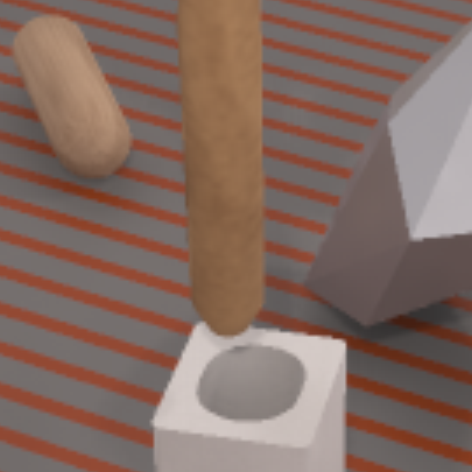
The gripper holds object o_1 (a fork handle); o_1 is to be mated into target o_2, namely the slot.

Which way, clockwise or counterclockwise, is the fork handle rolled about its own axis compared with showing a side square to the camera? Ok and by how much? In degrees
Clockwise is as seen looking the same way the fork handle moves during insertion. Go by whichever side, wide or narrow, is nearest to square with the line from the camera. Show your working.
Across its bottom, its midline runs from (206, 315) to (250, 315)
Square to the camera, that would run from (206, 316) to (250, 315)
So it's rolled about 1° clockwise
=> 1° clockwise
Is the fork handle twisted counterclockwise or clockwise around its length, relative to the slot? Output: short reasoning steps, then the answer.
Across its bottom, its midline runs from (206, 315) to (250, 315)
Matched to the slot, that would run from (207, 312) to (249, 319)
So it's rolled about 14° counterclockwise
=> counterclockwise
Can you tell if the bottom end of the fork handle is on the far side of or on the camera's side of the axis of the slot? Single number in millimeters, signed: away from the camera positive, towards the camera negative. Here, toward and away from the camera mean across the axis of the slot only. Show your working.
Bottom at (228, 315), slot at (251, 382)
Gap along the axis ≈ 7.0 mm
Pushed straight in, it lands at (230, 372)
Its miss has a component of 10.3 px away from the camera
Scale that way ≈ 5.77 px/mm
Offset = 10.3 / 5.77 = 1.8 mm
=> 1.8
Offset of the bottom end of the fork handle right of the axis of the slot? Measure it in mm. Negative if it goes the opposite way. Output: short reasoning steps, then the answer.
Bottom at (228, 315), slot at (251, 382)
Gap along the axis ≈ 7.0 mm
Pushed straight in, it lands at (230, 372)
Its miss has a component of 21.3 px left
Scale that way ≈ 9.79 px/mm
Offset = 21.3 / 9.79 = 2.2 mm
=> -2.2
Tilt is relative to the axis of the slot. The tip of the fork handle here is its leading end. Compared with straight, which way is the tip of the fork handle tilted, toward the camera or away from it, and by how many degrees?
Away from the camera, 10°
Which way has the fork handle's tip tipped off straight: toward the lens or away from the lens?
Away from the lens, by 10°.
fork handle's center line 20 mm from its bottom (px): (223, 162)
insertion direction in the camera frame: [-0.03, 0.76, 0.65]
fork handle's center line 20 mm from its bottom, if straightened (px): (223, 139)
